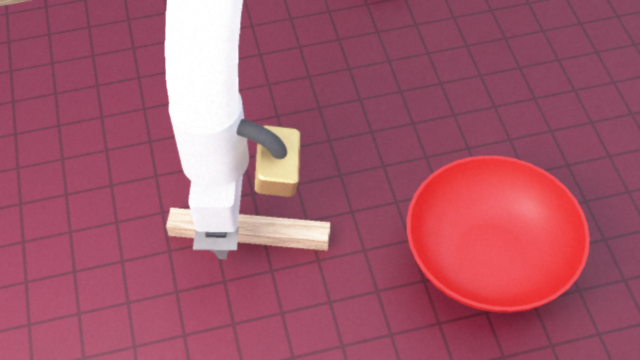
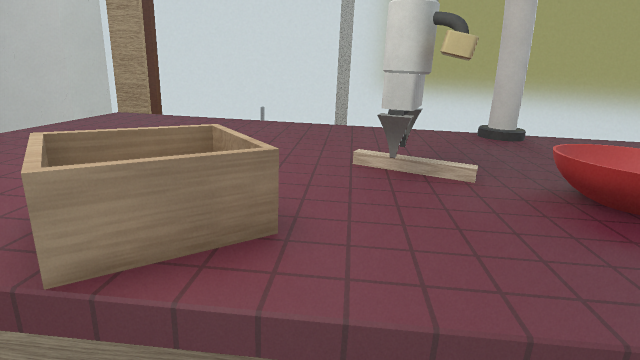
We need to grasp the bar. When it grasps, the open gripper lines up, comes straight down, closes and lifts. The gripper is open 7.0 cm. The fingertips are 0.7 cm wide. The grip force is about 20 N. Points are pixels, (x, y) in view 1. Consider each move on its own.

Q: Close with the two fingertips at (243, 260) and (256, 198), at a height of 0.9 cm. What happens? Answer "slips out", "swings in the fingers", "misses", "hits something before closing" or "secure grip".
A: secure grip

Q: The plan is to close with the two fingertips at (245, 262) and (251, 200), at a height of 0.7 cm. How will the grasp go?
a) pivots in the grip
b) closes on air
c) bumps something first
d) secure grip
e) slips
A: d

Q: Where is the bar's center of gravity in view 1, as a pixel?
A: (248, 229)

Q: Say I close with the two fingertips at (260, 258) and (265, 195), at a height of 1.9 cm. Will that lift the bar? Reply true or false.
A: false

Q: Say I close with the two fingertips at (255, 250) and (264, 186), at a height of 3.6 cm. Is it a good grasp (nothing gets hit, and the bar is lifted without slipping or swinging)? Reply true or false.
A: false

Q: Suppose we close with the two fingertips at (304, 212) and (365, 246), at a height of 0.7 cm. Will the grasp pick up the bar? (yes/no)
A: no

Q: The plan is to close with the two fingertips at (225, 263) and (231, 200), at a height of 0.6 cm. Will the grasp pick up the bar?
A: Yes.

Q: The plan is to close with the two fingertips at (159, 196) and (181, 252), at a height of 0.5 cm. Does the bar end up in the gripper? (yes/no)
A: no

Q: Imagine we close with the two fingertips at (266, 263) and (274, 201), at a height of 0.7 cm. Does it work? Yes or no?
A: Yes

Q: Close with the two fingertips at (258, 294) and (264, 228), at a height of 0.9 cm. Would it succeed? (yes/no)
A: no

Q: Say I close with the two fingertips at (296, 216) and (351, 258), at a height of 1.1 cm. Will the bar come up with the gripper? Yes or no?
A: No

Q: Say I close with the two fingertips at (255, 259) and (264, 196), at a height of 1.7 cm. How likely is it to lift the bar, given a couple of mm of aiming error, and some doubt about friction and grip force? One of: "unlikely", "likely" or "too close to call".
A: too close to call
